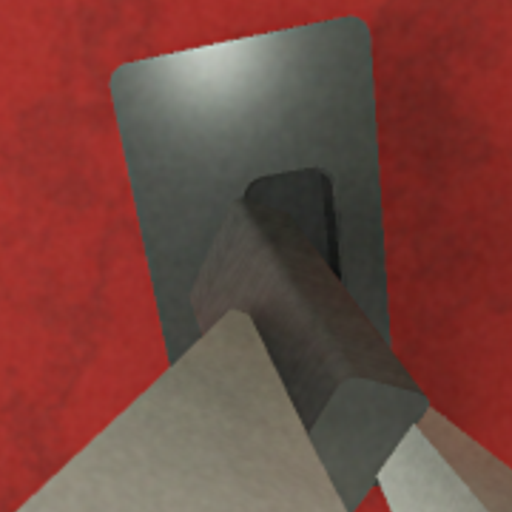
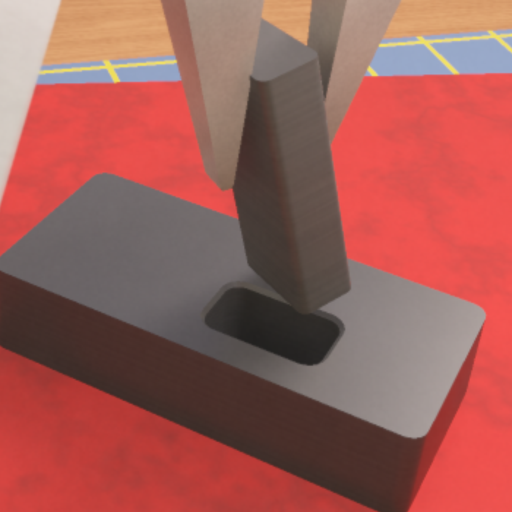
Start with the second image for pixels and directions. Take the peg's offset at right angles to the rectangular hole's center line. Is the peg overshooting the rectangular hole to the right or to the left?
right

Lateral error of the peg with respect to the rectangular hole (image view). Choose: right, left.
Right

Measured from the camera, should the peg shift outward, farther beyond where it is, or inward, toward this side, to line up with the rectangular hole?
Inward

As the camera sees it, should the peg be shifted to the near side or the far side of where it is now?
the near side

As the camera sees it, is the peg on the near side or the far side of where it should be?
the far side

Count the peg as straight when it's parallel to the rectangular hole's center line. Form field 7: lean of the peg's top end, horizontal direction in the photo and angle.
Left, 14°

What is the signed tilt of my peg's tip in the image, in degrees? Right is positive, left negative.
14°

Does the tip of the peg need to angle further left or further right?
Further left

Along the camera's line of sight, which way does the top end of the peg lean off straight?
Toward the camera

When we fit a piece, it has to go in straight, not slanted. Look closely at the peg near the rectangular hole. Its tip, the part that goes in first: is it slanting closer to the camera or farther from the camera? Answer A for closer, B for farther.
B

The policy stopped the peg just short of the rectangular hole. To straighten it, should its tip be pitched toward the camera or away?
Its tip should be pitched toward the camera.

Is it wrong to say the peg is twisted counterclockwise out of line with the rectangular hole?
Yes

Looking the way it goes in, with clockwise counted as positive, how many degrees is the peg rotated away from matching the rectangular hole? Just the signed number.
+32
